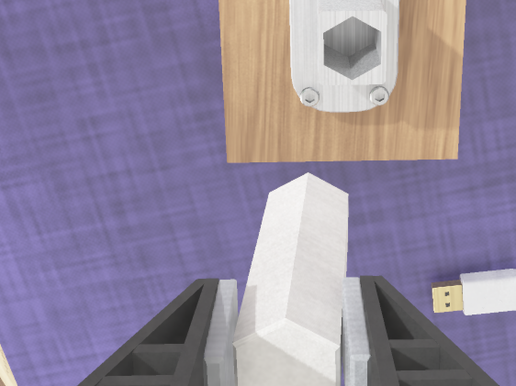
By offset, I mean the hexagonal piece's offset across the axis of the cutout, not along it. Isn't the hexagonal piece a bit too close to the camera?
No

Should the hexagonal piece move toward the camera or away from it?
toward

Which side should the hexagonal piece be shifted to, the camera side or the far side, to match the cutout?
The camera side, 3.1 mm.

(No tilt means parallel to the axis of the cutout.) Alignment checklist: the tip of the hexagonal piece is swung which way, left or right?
right

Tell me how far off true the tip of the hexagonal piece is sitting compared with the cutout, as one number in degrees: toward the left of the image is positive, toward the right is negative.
-4°

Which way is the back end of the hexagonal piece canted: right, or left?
It's canted left.

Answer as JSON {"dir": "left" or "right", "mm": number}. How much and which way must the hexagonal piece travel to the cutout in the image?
{"dir": "right", "mm": 12.8}

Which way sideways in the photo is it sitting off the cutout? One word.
left

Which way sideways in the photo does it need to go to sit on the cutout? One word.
right
